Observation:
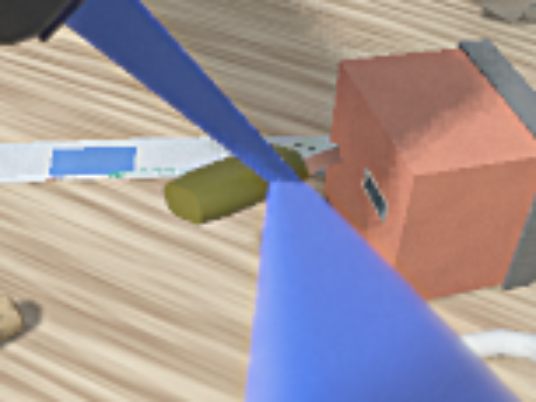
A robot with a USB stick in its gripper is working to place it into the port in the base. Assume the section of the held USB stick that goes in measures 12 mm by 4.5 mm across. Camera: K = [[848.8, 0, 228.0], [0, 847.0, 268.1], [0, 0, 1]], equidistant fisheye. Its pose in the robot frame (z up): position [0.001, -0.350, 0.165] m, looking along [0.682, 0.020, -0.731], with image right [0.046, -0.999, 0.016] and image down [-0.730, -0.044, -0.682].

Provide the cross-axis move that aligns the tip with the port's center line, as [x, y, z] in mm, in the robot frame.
[-6.6, -2.1, -11.5]
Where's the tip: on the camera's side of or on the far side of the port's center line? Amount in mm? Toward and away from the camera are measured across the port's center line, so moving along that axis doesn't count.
Hard to tell from this view: somewhere between 4.0 mm to the camera's side and 6.0 mm to the far side. I'd look again from closer, or from another side.
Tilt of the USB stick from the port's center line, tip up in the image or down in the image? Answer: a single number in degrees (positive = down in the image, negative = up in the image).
-10.5
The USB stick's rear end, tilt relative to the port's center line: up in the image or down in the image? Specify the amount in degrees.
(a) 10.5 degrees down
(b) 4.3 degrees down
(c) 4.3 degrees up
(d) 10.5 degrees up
a
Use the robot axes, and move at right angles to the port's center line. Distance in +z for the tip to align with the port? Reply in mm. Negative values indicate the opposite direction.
-11.5
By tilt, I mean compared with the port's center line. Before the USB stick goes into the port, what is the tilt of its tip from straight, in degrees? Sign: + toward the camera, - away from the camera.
-17.9°
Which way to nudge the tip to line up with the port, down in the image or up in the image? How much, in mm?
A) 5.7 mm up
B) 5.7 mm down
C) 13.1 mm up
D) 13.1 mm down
D
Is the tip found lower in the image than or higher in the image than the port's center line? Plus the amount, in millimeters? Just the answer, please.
Higher, 13.1 mm
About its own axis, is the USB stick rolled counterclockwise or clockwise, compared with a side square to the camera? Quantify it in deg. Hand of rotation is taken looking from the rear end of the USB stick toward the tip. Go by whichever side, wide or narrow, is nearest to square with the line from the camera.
Unclear from this view: probably between 40.0 degrees clockwise and 7.0 degrees clockwise. A closer look or another angle would help.
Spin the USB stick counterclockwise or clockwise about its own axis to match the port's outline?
Clockwise
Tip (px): (324, 148)
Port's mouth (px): (375, 195)
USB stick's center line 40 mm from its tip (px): (183, 203)
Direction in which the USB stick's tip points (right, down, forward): [0.81, -0.36, 0.45]
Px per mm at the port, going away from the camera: 1.5
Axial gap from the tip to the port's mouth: 12.0 mm
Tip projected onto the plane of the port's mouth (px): (370, 141)
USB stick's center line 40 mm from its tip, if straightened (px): (159, 174)
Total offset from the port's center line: 13.4 mm
